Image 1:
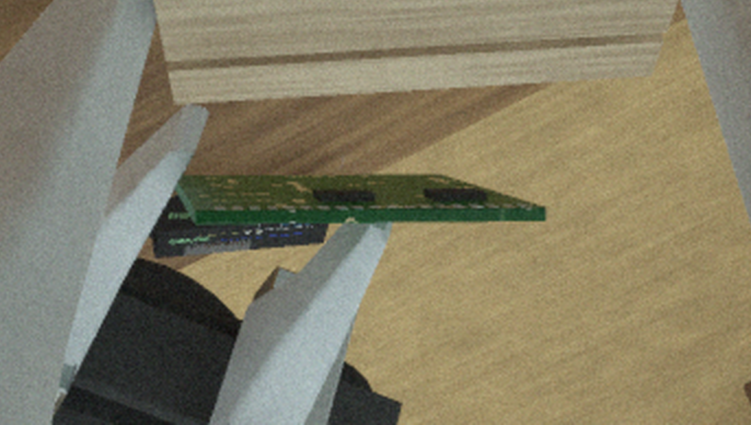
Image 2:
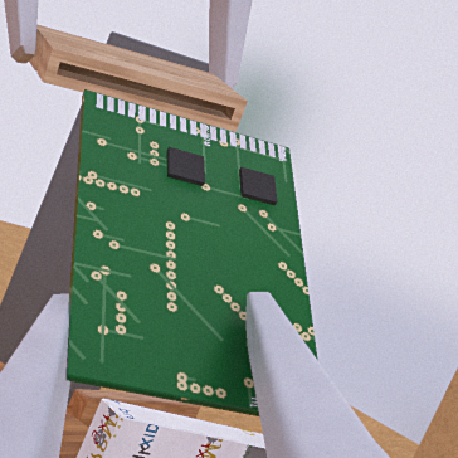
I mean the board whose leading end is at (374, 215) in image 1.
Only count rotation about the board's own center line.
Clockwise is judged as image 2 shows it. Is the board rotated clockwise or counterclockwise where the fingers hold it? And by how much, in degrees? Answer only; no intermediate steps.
22° clockwise

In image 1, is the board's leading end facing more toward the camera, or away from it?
toward

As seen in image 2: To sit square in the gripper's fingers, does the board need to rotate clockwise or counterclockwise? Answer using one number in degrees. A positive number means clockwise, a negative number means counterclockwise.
-22
